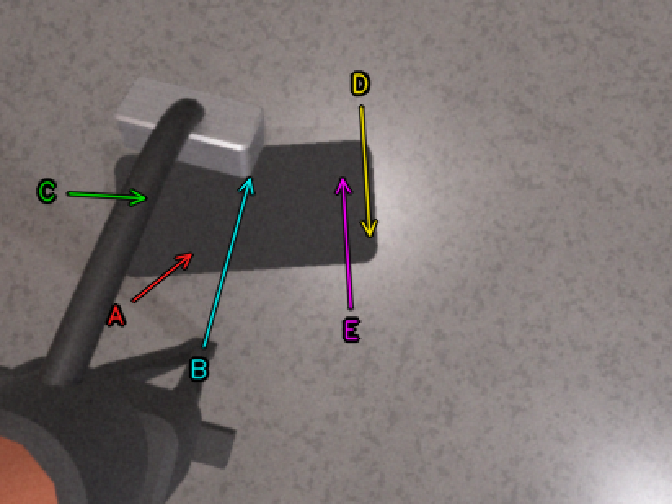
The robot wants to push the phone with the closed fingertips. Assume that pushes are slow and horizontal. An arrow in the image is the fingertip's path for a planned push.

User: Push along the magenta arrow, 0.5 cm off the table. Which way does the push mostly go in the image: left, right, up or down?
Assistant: up

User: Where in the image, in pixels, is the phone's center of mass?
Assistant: [247, 208]

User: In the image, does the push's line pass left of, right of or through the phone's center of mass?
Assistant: Right of it

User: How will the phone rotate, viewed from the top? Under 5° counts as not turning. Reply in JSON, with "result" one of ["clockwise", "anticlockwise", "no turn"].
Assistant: {"result": "anticlockwise"}
